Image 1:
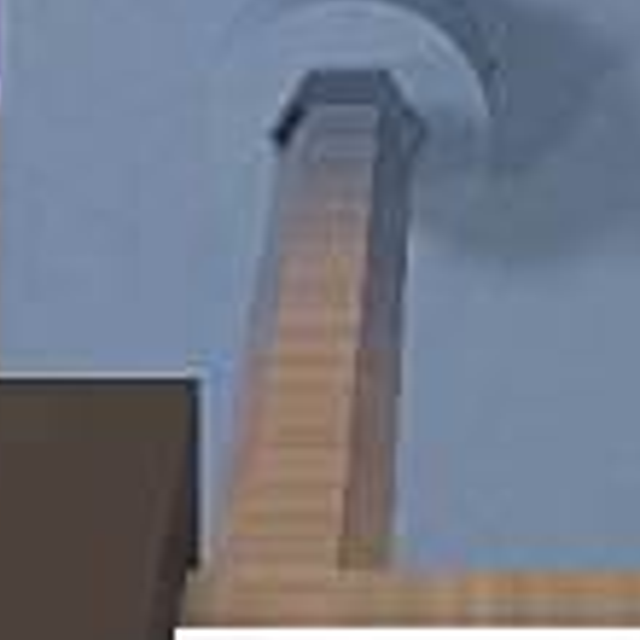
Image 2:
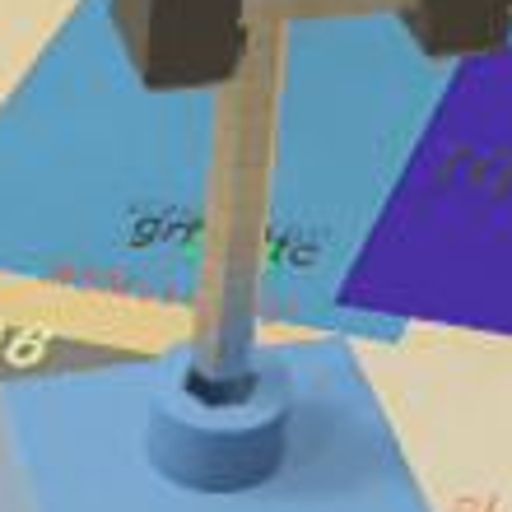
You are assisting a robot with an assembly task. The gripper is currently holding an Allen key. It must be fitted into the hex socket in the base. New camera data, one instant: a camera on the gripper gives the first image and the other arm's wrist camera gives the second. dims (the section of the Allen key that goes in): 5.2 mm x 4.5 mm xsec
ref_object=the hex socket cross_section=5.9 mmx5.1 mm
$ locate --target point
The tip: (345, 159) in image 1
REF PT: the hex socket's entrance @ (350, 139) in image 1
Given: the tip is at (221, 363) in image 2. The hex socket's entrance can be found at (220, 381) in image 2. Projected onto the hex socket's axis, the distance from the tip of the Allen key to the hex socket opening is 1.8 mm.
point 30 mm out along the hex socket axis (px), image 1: (302, 557)
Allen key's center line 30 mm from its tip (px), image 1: (294, 595)
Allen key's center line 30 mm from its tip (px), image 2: (252, 41)
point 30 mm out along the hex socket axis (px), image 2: (251, 61)
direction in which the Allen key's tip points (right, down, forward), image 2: [-0.10, 0.89, 0.44]
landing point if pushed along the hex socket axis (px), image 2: (219, 382)
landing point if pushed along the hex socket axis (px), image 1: (347, 140)
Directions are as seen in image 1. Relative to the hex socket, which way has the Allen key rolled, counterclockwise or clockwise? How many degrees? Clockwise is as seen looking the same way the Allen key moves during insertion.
counterclockwise, 1°
